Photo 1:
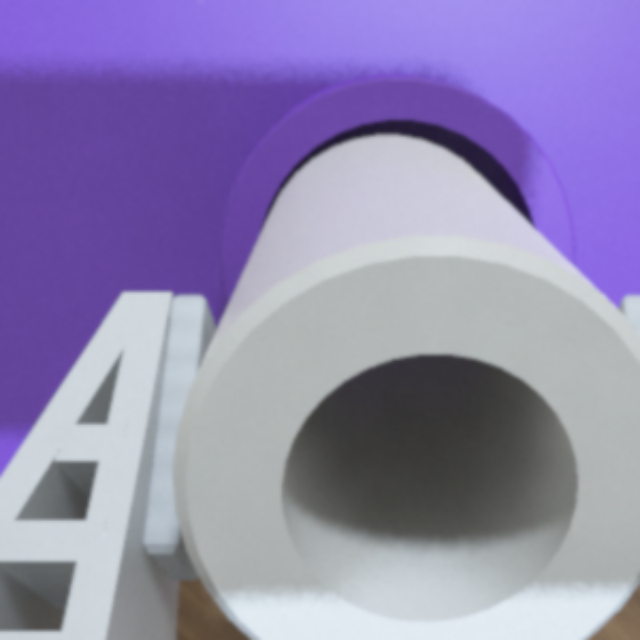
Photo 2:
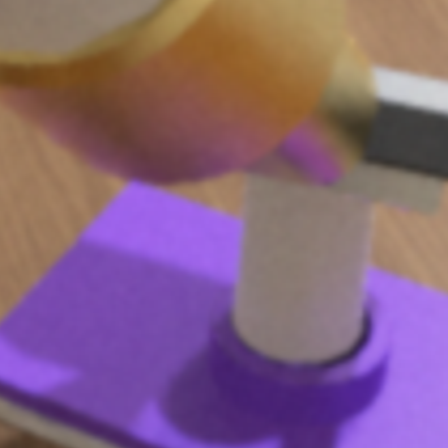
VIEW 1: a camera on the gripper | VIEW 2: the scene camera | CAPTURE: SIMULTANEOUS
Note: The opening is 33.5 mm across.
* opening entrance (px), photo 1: (399, 266)
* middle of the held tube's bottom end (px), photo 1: (387, 266)
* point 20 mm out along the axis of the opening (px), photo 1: (410, 309)
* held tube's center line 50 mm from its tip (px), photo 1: (416, 420)
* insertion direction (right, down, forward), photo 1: [-0.07, -0.37, 0.93]
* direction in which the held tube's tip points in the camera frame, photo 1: [-0.07, -0.37, 0.93]
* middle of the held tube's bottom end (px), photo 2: (296, 319)
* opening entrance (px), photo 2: (301, 322)
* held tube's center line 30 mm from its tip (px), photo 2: (307, 220)
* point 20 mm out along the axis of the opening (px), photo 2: (309, 256)
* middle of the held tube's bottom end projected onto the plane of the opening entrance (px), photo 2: (296, 320)
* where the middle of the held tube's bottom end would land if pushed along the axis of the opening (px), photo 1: (387, 266)
